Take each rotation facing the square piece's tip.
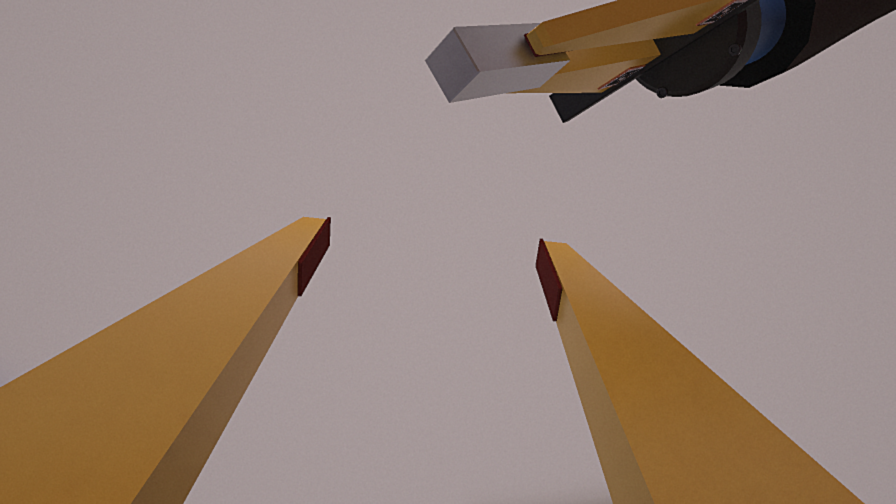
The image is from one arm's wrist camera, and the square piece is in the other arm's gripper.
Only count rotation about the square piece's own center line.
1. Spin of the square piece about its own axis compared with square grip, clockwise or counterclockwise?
Counterclockwise
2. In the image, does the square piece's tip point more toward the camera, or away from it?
Toward
